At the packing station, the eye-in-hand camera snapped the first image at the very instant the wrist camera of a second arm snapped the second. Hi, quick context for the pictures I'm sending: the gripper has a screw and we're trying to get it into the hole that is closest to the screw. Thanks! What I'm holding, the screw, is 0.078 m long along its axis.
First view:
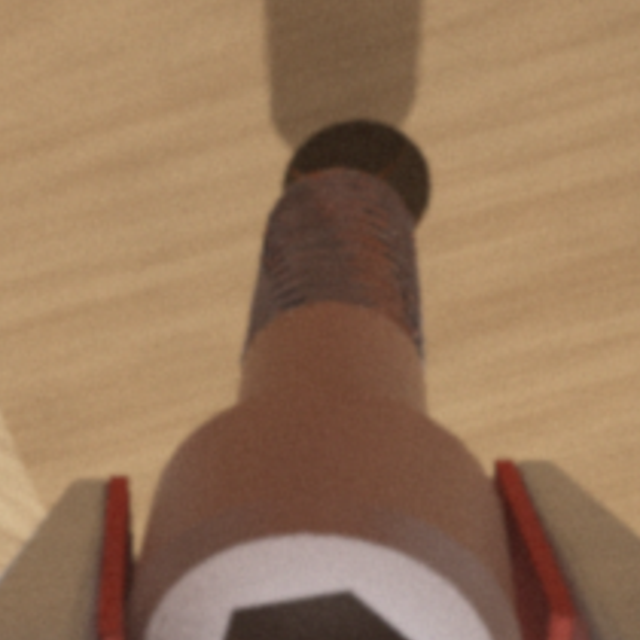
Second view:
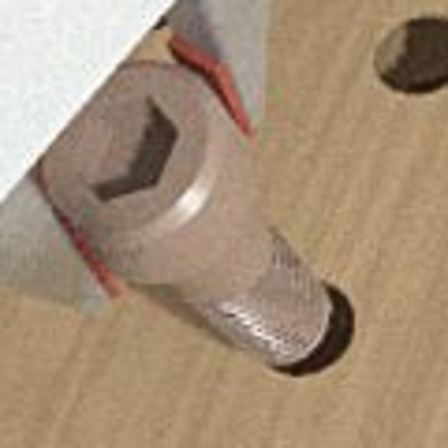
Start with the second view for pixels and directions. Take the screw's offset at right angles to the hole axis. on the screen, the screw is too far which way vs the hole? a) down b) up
a

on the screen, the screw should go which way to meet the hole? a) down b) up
b

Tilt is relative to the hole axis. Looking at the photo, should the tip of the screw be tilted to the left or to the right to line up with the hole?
To the left.

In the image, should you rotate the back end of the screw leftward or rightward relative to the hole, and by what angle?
Rightward, 3°

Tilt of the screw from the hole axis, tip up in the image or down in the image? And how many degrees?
5° up
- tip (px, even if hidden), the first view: (339,236)
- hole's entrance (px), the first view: (356,190)
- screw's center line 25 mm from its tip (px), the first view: (334,331)
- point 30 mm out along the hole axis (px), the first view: (379,290)
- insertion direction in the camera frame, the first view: [0.01, -0.43, 0.90]
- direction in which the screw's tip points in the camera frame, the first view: [0.11, -0.44, 0.89]
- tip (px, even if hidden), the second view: (281,316)
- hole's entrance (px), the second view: (303,326)
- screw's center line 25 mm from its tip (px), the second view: (238,271)
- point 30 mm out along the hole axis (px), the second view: (264,260)
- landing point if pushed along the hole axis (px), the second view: (297,342)
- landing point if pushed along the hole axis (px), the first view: (332,197)
